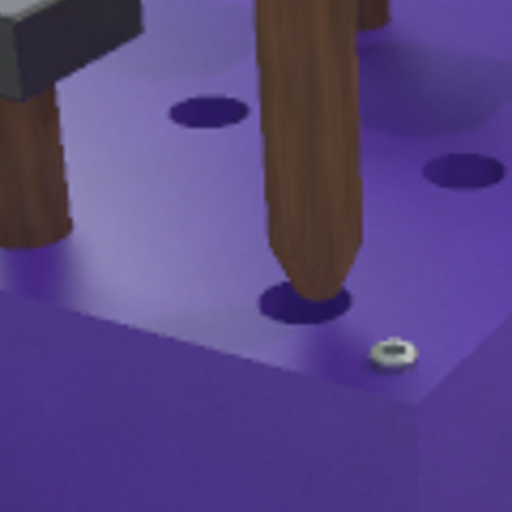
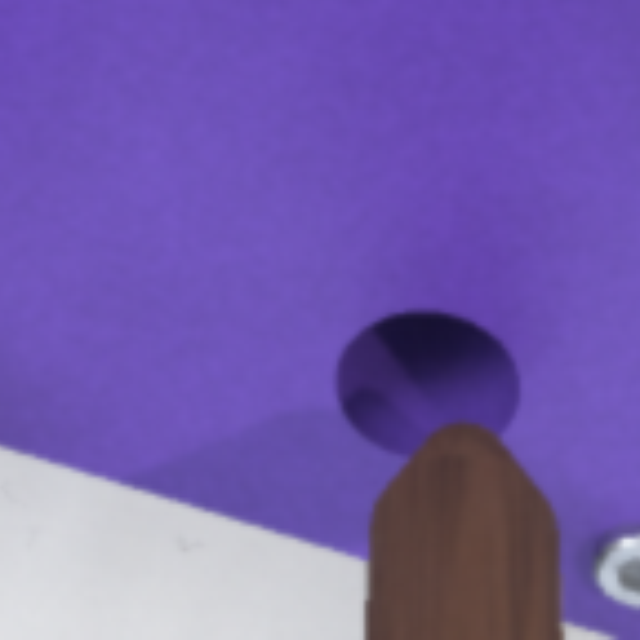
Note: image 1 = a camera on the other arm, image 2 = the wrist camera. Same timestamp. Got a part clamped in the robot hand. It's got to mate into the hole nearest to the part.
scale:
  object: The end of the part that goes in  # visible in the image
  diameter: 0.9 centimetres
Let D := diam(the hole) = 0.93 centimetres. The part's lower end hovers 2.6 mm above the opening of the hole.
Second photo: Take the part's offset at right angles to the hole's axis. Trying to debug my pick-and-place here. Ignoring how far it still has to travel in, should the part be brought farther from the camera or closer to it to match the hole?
Closer
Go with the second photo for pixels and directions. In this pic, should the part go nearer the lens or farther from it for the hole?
Nearer
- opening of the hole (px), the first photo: (305, 301)
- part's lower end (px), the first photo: (318, 289)
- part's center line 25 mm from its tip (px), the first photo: (306, 44)
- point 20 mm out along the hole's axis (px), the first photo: (295, 111)
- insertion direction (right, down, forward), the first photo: [-0.03, 0.84, 0.54]
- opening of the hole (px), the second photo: (427, 386)
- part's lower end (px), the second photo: (464, 456)
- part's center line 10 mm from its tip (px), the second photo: (463, 602)
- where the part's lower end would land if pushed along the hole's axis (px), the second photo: (465, 421)
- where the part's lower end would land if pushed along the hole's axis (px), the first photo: (319, 313)
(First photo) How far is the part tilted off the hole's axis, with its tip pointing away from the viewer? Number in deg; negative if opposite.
0
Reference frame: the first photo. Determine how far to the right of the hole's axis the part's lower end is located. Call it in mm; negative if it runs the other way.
1
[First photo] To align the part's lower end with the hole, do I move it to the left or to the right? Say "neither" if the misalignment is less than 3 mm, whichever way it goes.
neither
